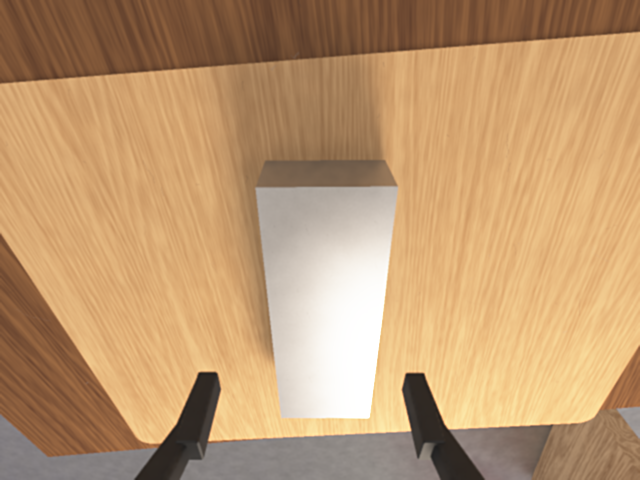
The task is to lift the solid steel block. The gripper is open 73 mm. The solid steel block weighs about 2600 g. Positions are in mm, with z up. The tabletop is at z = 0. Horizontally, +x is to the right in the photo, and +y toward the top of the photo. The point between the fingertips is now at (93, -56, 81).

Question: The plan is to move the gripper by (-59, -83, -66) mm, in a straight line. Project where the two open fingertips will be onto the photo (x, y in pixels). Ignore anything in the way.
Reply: (174, 372) and (281, 372)

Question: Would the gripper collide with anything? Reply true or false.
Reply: true

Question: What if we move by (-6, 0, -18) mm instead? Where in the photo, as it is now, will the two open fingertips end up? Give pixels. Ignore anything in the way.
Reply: (215, 343) and (380, 344)
